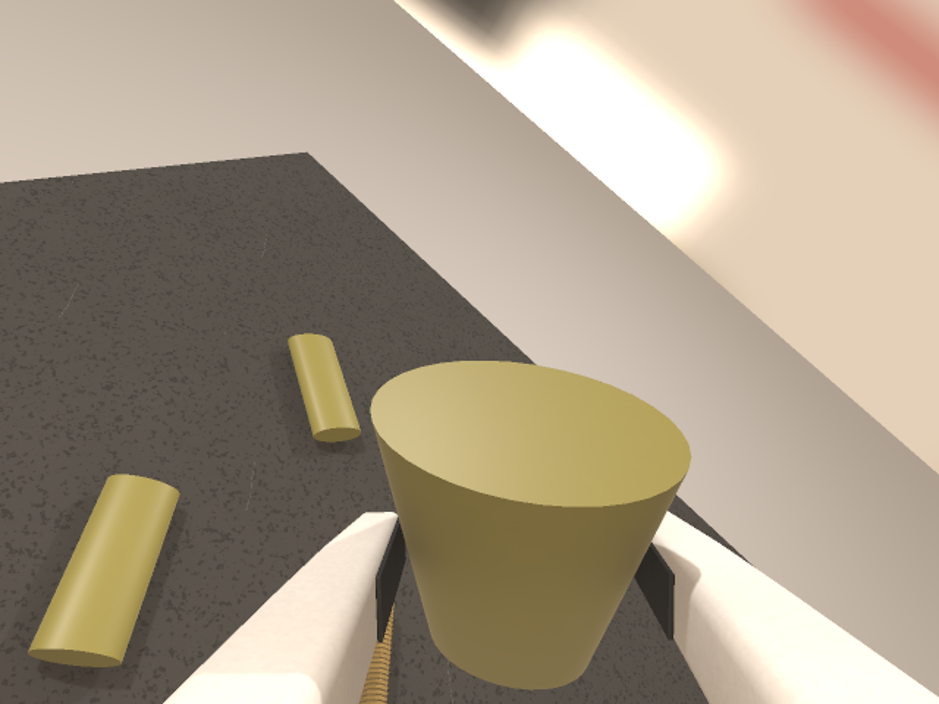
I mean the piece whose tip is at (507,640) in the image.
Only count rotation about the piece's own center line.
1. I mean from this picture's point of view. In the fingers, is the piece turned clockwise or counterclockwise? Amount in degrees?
clockwise, 13.4°
